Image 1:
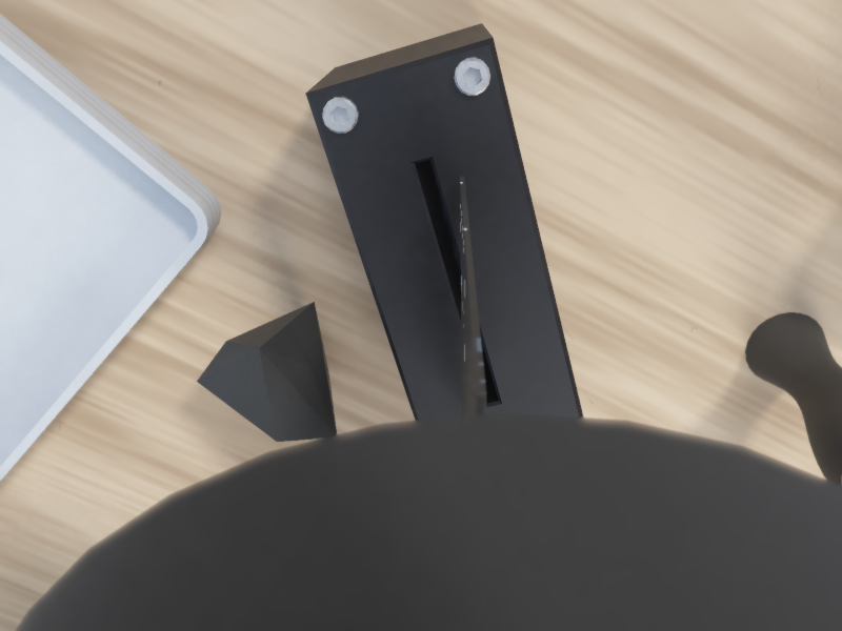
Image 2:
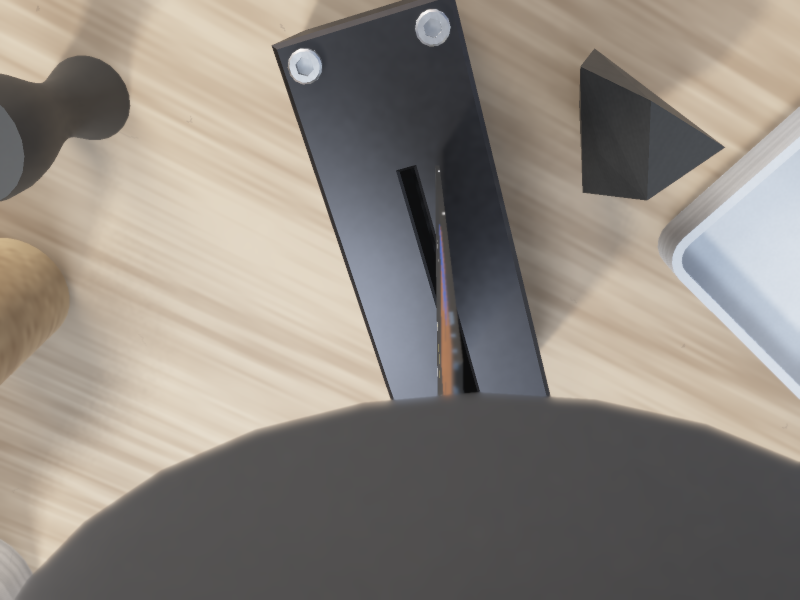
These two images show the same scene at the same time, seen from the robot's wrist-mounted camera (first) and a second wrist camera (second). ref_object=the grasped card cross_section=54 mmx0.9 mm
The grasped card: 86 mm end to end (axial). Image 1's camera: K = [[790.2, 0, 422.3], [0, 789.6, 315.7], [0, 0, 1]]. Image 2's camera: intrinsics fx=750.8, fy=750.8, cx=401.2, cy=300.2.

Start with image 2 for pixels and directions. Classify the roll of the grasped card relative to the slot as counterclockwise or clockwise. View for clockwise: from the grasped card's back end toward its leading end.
Clockwise

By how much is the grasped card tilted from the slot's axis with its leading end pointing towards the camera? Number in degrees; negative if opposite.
0

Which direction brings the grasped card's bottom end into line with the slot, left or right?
Right

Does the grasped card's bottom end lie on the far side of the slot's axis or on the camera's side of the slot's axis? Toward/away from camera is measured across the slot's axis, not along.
Camera's side

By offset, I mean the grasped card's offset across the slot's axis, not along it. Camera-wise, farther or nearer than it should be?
Nearer

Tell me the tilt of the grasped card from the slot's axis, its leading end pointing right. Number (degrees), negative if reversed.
0
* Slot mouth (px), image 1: [459, 290]
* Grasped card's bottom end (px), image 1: [463, 304]
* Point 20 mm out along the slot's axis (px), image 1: [461, 330]
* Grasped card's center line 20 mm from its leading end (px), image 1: [465, 346]
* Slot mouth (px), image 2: [441, 290]
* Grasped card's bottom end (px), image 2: [438, 287]
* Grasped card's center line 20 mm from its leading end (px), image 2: [441, 326]
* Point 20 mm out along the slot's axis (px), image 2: [444, 329]
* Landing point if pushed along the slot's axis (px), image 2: [438, 282]
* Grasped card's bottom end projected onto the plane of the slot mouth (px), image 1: [462, 299]
